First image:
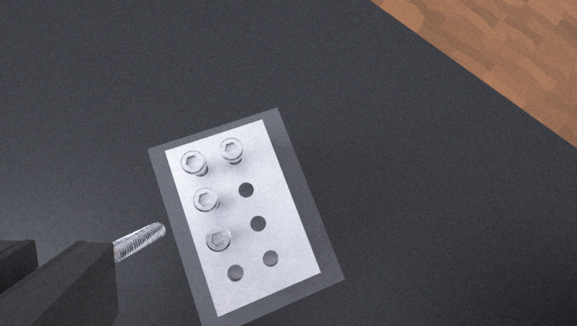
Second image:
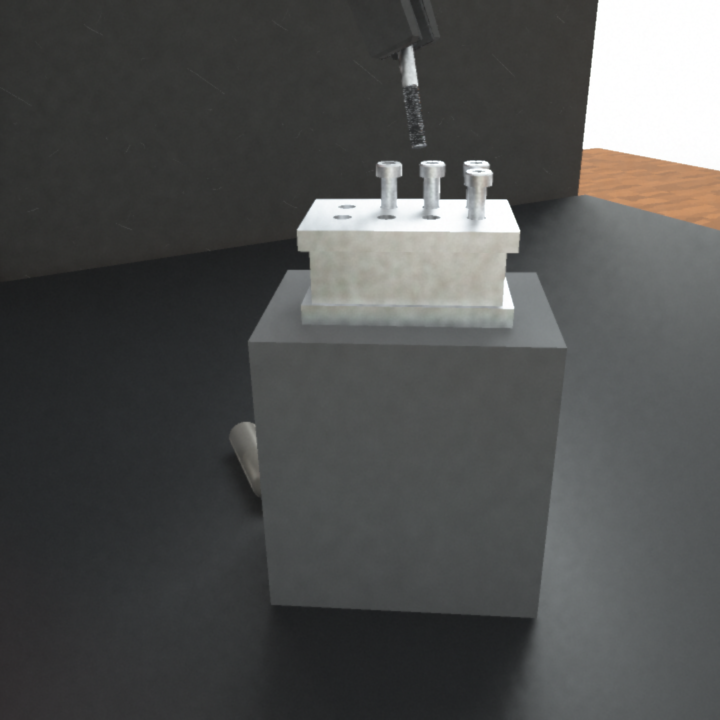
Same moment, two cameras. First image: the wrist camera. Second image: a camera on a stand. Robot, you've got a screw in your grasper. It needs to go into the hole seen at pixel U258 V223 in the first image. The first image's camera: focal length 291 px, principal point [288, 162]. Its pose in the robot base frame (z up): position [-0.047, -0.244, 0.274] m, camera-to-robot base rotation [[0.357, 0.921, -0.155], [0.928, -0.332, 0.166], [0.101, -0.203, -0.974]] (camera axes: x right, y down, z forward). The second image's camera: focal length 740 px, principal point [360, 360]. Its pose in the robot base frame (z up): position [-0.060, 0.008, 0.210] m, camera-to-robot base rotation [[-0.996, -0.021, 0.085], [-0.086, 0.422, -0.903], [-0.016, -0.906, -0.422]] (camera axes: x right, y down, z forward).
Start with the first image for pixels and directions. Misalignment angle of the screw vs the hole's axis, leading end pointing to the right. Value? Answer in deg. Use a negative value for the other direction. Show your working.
Leading end at [158, 230]
10 mm back along its center line: [139, 239]
If it were straight, that would be at [147, 231]
The difference has a component of 8.4 px to the left
At about 3.28 px/mm, that's 8.4 / 3.28 = 2.6 mm
Its rear end leans asin(2.6 / 10) = 15° that way, so its leading end points to the right
=> 15
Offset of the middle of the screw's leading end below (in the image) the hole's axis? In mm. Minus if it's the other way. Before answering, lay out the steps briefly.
Leading end at [158, 230], hole at [258, 223]
Gap along the axis ≈ 18.3 mm
Pushed straight in, it lands at [173, 229]
Its miss has a component of 5.6 px toward the bottom of the picture
Scale that way ≈ 2.43 px/mm
Offset = 5.6 / 2.43 = 2.3 mm
=> 2.3
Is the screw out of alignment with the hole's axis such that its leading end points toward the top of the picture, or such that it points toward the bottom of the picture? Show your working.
Leading end at [158, 230]
10 mm back along its center line: [139, 239]
If it were straight, that would be at [147, 231]
The difference has a component of 8.9 px toward the bottom of the picture
At about 3.24 px/mm, that's 8.9 / 3.24 = 2.7 mm
Its rear end leans asin(2.7 / 10) = 16° that way, so its leading end points toward the top of the picture
=> up
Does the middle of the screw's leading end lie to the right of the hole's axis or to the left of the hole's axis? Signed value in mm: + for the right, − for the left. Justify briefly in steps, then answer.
Leading end at [158, 230], hole at [258, 223]
Gap along the axis ≈ 18.3 mm
Pushed straight in, it lands at [173, 229]
Its miss has a component of 84.6 px to the left
Scale that way ≈ 2.42 px/mm
Offset = 84.6 / 2.42 = 35.0 mm
=> -35.0
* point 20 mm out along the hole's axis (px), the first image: [258, 223]
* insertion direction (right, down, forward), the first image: [-0.10, 0.20, 0.97]
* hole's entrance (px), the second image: [386, 217]
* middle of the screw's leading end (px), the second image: [418, 147]
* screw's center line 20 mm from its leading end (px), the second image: [411, 93]
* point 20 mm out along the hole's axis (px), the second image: [386, 158]
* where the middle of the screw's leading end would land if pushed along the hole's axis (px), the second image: [418, 196]
